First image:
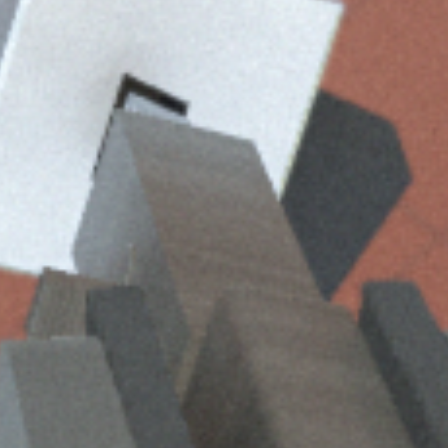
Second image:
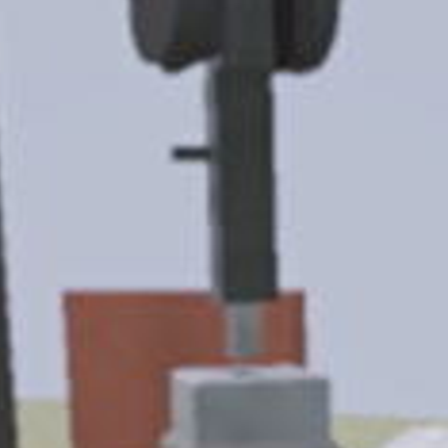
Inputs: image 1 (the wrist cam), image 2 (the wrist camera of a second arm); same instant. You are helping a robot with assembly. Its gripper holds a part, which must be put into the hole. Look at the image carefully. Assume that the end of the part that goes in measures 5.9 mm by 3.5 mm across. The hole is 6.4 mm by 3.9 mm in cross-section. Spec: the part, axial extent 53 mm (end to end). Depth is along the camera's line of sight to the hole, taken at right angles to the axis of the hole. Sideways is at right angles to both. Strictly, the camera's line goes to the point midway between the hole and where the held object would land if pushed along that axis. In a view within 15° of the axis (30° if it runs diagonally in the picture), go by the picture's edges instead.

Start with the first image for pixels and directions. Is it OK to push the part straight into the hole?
Yes. It's lined up and straight, so slide it straight in.
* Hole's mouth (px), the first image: (142, 134)
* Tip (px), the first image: (145, 148)
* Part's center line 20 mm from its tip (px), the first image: (198, 303)
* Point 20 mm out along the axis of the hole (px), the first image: (196, 284)
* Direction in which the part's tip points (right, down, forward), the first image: [0.04, -0.29, 0.96]
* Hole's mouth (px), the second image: (246, 372)
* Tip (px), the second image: (245, 357)
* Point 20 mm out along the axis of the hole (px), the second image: (242, 210)
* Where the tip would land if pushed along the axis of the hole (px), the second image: (246, 372)
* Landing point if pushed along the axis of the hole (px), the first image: (140, 135)
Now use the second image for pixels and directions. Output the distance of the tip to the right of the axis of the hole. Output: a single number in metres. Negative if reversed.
-0.0001
